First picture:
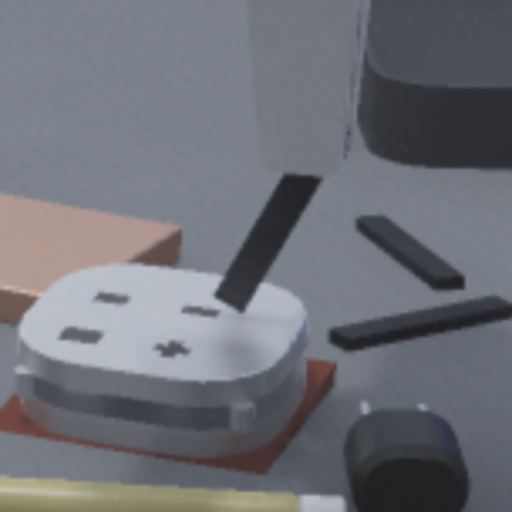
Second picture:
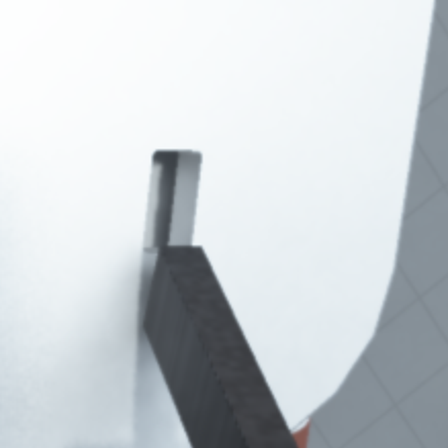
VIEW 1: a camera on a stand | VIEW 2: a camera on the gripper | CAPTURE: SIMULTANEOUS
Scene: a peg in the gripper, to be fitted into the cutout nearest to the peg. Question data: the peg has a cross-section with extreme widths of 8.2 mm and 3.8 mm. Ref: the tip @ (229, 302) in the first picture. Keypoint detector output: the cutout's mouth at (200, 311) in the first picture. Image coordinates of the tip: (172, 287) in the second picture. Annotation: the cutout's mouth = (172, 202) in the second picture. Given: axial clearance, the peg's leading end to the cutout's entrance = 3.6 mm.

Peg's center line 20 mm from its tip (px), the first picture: (268, 235)
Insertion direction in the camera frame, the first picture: [0.04, 0.91, 0.41]
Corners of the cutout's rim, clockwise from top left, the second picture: (152, 148), (203, 150), (191, 254), (141, 252)
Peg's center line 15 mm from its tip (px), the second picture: (216, 388)
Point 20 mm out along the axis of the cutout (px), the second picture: (250, 215)
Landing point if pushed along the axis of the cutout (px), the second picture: (159, 283)
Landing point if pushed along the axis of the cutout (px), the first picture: (229, 316)
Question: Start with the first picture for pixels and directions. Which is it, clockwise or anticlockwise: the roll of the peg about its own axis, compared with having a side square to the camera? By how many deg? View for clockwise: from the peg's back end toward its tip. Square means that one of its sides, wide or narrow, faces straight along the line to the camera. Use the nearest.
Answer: Hard to tell from this view: somewhere between 38 deg clockwise and 6 deg anticlockwise. I'd look again from closer, or from another side.
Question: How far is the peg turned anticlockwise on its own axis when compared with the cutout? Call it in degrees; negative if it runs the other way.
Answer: 3
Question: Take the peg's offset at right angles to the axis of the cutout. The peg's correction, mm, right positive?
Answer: -6.6 mm
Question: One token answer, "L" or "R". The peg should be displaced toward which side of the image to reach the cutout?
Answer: L
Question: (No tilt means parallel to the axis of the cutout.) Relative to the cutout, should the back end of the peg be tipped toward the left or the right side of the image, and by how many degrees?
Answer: Toward the left side, 26 degrees
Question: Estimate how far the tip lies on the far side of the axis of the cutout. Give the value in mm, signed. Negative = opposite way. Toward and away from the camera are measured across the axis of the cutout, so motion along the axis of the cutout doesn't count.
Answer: -2.3
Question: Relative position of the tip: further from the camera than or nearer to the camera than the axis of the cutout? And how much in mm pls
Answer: Nearer, 2.3 mm
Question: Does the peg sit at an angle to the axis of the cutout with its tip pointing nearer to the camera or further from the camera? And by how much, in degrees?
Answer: Further, 7 deg
